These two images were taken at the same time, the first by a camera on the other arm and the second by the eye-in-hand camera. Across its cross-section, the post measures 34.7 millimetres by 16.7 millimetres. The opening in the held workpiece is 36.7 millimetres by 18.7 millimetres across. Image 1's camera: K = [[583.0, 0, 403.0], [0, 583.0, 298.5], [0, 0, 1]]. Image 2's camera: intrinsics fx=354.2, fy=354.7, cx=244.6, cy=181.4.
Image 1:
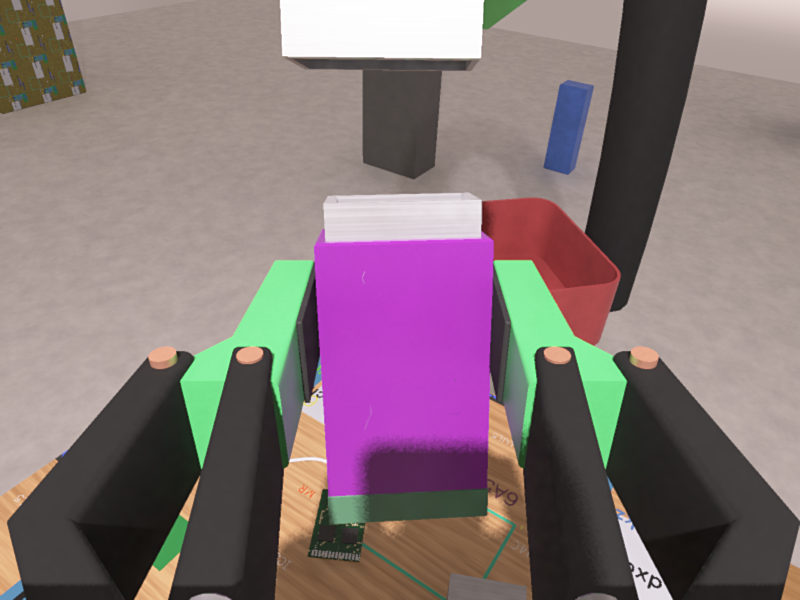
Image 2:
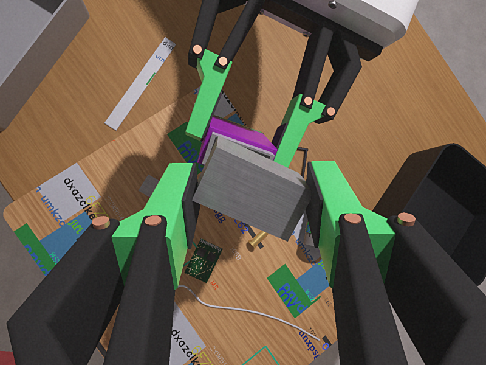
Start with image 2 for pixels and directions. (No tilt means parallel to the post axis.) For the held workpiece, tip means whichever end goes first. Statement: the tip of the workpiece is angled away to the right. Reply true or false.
true
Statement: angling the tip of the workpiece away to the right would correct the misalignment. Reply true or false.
false
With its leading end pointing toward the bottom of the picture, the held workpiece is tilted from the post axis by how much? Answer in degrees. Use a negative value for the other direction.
+0.6
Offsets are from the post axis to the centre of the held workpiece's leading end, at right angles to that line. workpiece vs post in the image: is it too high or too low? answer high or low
low
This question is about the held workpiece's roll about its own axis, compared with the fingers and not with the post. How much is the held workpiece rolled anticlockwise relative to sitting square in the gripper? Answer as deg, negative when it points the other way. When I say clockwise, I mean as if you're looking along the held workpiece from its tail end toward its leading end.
-26.7
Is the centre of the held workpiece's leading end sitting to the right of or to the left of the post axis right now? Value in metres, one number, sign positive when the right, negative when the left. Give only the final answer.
+0.0028
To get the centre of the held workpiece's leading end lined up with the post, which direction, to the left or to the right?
Left
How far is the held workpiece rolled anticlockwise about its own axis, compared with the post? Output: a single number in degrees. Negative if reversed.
-5.5
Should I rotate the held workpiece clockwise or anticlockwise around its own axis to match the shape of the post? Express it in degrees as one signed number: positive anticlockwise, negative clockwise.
+5.5
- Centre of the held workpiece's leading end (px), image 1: (384, 65)
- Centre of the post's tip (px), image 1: (400, 197)
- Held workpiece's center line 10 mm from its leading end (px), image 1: (384, 15)
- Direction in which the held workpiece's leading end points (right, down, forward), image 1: [-0.01, 0.96, 0.27]
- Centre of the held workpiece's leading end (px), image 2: (248, 176)
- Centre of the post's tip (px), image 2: (238, 159)
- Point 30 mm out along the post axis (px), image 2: (242, 174)
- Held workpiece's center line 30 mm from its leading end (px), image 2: (253, 196)
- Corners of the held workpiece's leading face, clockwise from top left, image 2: (218, 135), (298, 172), (277, 214), (198, 179)
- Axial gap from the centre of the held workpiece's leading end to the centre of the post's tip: 0.0289 m
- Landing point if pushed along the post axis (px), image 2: (243, 162)
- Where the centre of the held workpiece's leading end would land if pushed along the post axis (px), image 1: (387, 197)
